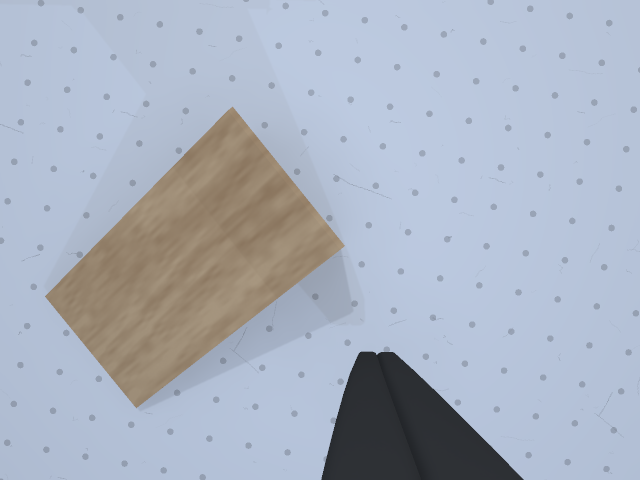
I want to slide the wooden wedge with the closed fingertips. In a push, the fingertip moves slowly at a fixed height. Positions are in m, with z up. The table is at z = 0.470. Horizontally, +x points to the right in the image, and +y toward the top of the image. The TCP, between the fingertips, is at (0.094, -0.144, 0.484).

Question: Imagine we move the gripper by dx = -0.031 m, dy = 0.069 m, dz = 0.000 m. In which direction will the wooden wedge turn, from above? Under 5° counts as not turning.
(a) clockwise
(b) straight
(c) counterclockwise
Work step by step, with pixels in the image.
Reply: The push goes from (376, 364) to (294, 183).
In the image, it goes mostly up.
The center of mass is at (215, 247).
The push's line passes right of the center of mass.
Pushing up, right of the center of mass, turns it counterclockwise.
Answer: c
